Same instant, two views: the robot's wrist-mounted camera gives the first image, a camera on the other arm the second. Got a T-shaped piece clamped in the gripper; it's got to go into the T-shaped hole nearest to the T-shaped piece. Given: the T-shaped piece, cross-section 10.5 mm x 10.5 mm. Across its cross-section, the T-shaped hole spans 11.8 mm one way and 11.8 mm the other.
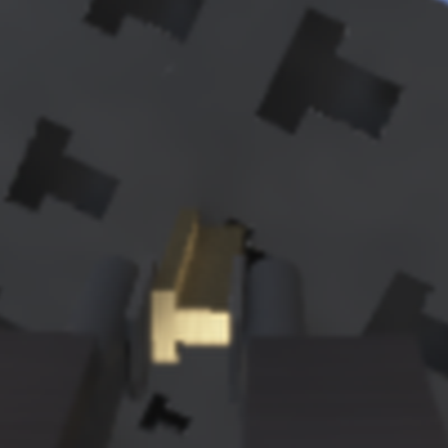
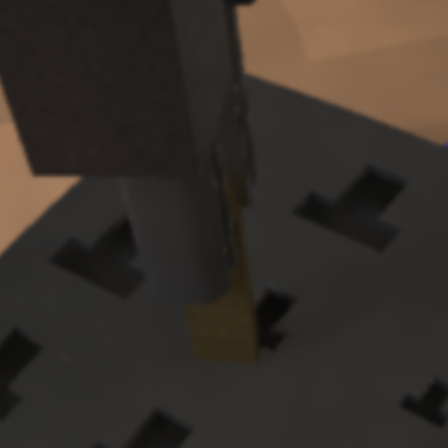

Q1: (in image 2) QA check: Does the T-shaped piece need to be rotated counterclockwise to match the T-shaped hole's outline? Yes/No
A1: No
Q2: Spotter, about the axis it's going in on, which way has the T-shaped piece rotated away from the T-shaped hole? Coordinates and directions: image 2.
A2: Counterclockwise
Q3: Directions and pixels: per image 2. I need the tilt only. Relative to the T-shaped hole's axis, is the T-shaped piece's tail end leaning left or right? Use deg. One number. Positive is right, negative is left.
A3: 0
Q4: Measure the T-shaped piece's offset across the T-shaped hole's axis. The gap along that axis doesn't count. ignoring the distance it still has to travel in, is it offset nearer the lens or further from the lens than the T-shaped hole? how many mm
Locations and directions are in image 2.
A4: nearer the lens, 4.3 mm
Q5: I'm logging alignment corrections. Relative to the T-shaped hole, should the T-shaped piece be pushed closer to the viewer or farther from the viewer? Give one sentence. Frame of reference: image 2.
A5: It should be pushed farther from the viewer.
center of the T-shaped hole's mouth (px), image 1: (247, 264)
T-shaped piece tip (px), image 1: (212, 238)
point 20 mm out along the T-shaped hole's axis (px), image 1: (244, 311)
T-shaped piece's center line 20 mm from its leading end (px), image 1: (201, 284)
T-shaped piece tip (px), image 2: (231, 336)
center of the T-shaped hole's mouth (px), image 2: (263, 314)
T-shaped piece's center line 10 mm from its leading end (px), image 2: (225, 300)
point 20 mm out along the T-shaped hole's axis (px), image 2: (254, 234)
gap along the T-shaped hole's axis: 0.03 cm
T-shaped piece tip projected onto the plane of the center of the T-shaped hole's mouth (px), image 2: (231, 338)
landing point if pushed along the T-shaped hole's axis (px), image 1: (212, 238)
